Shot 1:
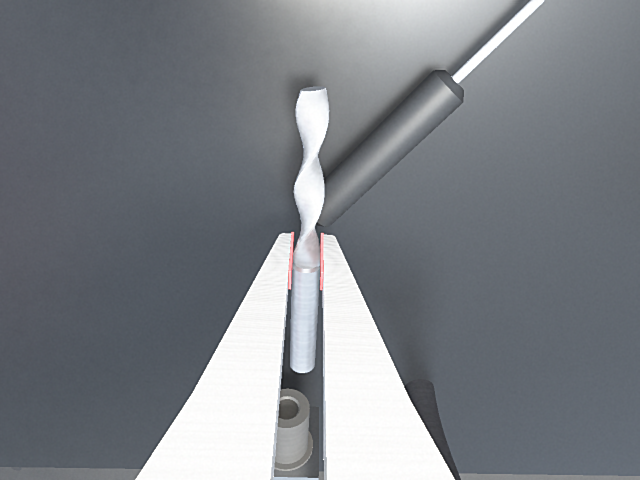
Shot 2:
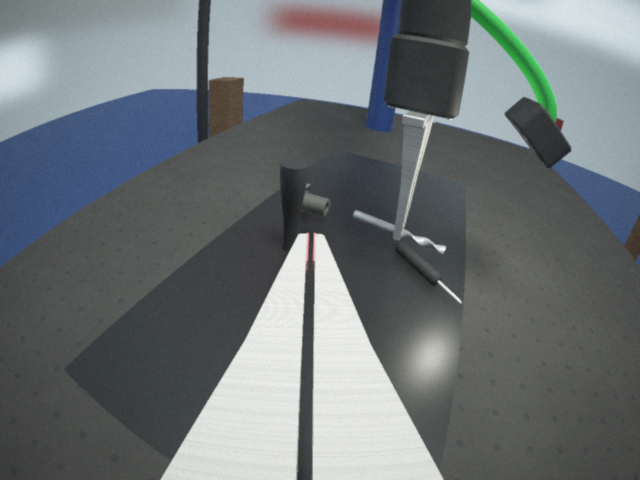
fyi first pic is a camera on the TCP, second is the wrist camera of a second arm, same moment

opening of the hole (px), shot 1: x=286, y=407
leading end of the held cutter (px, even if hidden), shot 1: x=302, y=365
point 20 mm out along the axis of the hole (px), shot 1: x=287, y=370
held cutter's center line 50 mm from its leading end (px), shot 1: x=307, y=224
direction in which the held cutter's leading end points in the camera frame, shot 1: [-0.05, 0.87, 0.49]
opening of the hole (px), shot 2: x=326, y=207
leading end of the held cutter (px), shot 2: x=353, y=214
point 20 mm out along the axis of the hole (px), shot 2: x=347, y=213
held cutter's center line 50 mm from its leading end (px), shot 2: x=407, y=235
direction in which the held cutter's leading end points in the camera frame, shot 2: [-0.90, -0.37, 0.24]
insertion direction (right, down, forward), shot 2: [-0.91, -0.30, 0.29]
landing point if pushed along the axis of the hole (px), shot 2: x=325, y=205
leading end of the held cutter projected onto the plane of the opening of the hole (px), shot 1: x=300, y=418
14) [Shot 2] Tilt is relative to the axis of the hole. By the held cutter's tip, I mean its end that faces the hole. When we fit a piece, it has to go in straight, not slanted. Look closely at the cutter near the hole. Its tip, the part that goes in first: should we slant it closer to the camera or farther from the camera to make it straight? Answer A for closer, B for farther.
B
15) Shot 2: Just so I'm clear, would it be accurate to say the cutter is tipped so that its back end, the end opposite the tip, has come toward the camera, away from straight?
No
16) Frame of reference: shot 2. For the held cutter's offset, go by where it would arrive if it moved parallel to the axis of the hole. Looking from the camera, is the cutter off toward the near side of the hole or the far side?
Near side
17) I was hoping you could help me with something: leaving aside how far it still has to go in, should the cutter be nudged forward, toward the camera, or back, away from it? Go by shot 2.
back
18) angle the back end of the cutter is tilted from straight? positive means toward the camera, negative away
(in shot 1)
-5°
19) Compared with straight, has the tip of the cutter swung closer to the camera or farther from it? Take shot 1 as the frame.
closer
